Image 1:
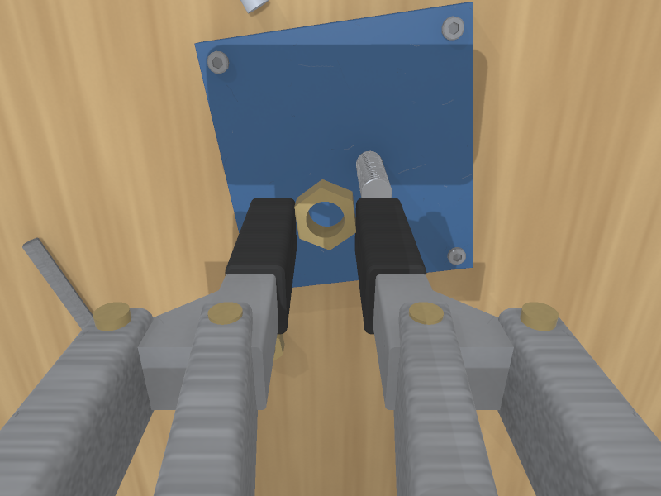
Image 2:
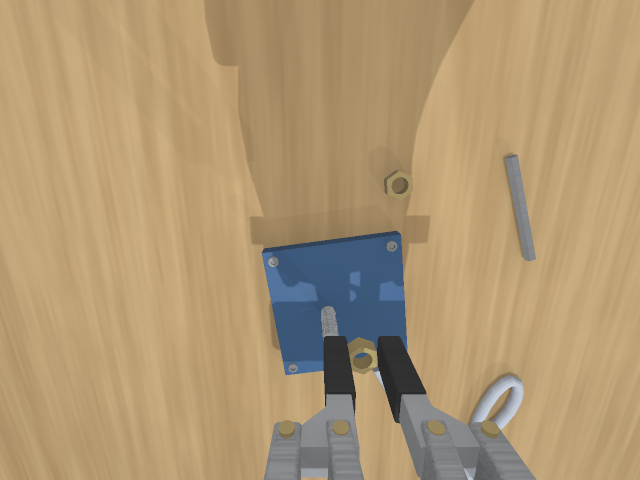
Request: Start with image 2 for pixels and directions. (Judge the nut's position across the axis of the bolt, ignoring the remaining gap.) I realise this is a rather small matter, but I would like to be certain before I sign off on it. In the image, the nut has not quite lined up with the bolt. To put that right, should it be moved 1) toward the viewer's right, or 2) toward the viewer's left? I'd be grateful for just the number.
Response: 2
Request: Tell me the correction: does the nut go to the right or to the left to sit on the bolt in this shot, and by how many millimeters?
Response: To the left, 12.2 millimeters
